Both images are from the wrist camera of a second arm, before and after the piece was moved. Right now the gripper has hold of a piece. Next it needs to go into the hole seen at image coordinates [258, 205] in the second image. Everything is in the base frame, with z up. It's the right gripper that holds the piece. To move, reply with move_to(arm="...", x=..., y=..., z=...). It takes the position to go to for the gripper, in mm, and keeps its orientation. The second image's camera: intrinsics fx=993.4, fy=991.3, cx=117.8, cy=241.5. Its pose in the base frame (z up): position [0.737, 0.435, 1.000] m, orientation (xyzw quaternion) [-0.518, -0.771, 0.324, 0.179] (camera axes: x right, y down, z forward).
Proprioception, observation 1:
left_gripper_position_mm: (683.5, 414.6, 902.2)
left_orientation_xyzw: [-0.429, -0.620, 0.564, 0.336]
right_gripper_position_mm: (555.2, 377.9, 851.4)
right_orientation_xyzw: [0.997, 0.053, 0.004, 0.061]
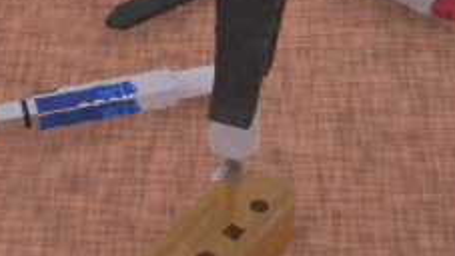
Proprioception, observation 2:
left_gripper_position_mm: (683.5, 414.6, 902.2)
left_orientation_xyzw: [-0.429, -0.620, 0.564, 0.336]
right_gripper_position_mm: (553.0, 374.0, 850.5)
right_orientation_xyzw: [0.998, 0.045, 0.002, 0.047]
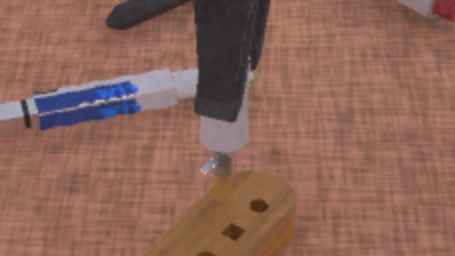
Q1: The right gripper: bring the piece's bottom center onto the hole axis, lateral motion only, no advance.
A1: move_to(arm="right", x=552.5, y=384.2, z=850.5)
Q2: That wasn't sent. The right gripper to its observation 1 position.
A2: move_to(arm="right", x=555.2, y=377.9, z=851.4)
